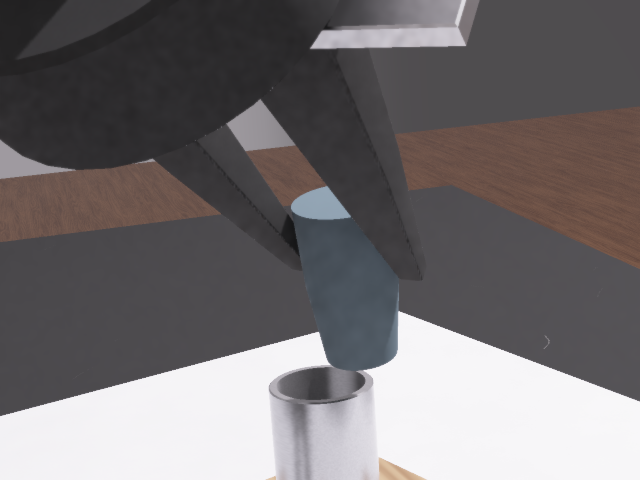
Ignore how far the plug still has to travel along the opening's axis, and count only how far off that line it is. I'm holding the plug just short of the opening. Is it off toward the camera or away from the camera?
It's off toward the camera.

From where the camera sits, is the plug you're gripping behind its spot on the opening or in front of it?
In front

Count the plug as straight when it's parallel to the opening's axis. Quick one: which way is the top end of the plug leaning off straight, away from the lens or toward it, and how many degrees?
Toward the lens, 8°

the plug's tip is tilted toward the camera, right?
no

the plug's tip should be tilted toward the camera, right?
yes

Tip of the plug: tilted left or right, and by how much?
Right by 4°

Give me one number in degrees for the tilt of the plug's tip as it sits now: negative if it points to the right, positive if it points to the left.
-4°

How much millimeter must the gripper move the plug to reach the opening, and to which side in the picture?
12.4 mm to the left

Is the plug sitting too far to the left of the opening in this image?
No
